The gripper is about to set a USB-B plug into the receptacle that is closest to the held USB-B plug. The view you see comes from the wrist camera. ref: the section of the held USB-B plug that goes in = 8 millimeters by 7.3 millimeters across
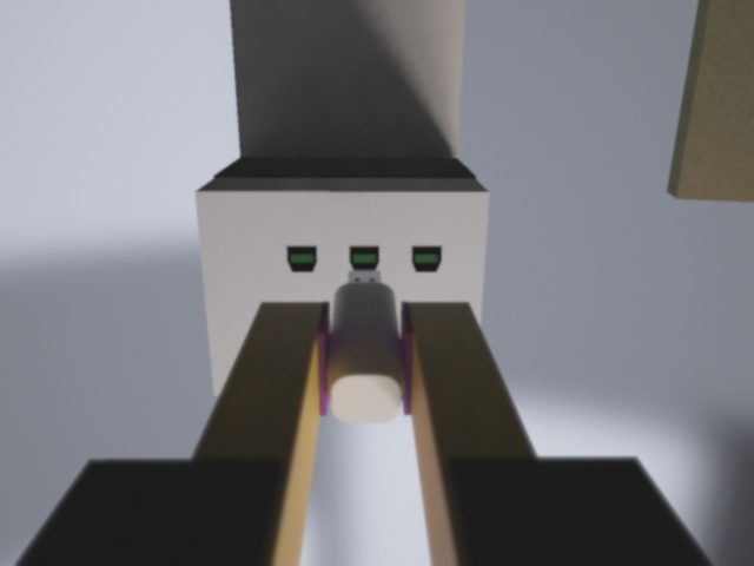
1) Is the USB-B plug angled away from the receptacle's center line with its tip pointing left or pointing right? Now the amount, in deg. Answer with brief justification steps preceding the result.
Tip at (364, 283)
30 mm back along its center line: (365, 344)
If it were straight, that would be at (364, 331)
The difference has a component of 1.1 px right
At about 4.79 px/mm, that's 1.1 / 4.79 = 0.2 mm
Its tail end leans asin(0.2 / 30) = 0° that way
Final answer: 0 degrees

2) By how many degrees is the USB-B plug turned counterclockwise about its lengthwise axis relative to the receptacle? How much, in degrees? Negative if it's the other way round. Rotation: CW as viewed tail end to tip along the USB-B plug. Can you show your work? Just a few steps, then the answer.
Across its tip, its midline runs from (348, 283) to (380, 283)
Matched to the receptacle, that would run from (348, 283) to (380, 283)
So it's rolled about 0°
Final answer: 0

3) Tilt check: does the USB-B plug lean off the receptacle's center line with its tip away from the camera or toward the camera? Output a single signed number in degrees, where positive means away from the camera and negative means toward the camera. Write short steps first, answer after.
Tip at (364, 283)
30 mm back along its center line: (365, 344)
If it were straight, that would be at (364, 331)
The difference has a component of 13.1 px away from the camera
At about 4.37 px/mm, that's 13.1 / 4.37 = 3.0 mm
Its tail end leans asin(3.0 / 30) = 6° that way, so its tip points toward the camera
Final answer: -6

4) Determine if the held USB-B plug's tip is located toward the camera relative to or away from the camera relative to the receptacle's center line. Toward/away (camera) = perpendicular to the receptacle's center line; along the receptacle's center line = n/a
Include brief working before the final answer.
Tip at (364, 283), receptacle at (364, 259)
Gap along the axis ≈ 18.6 mm
Pushed straight in, it lands at (364, 261)
Its miss has a component of 2.3 px away from the camera
Scale that way ≈ 3.37 px/mm
Offset = 2.3 / 3.37 = 0.7 mm
Final answer: Away
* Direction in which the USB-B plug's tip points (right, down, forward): [-0.02, -0.42, 0.90]
